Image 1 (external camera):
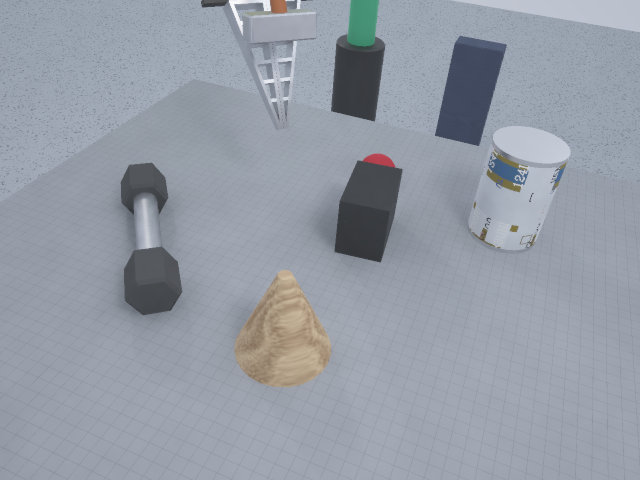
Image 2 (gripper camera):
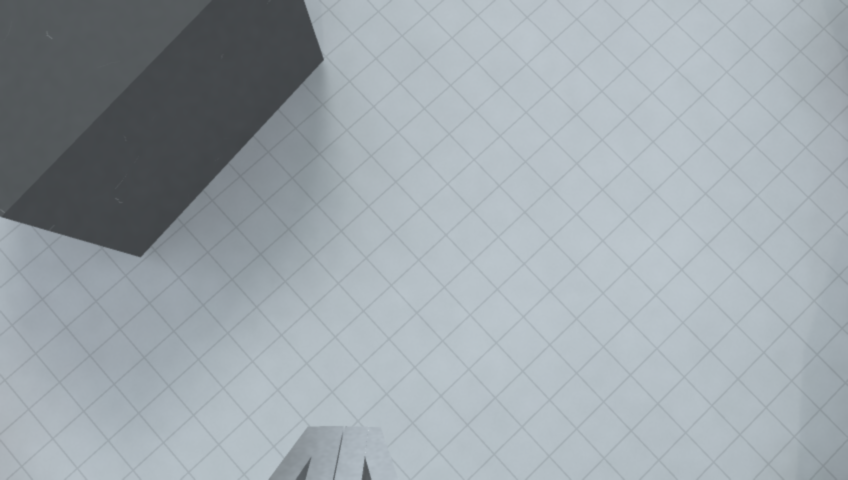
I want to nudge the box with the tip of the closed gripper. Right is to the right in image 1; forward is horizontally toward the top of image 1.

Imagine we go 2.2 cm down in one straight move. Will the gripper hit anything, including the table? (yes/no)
no
